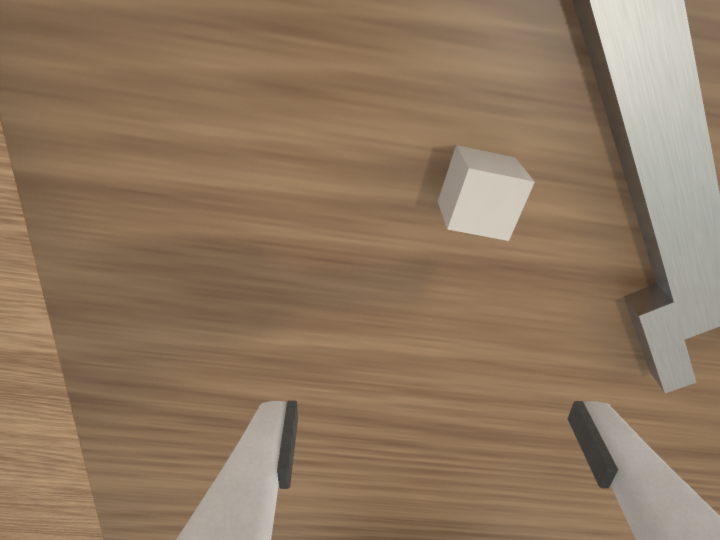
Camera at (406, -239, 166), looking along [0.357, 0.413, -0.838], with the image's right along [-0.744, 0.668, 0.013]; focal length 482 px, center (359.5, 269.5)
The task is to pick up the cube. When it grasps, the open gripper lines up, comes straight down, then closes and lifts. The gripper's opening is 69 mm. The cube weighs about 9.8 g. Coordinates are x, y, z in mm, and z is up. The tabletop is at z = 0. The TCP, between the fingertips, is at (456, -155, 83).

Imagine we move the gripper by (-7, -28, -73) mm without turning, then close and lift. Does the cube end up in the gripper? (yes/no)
no

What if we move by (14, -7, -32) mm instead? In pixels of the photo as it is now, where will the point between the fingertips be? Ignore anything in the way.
(370, 338)

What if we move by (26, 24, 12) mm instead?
(417, 534)

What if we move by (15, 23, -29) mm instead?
(426, 396)

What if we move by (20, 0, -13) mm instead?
(372, 407)
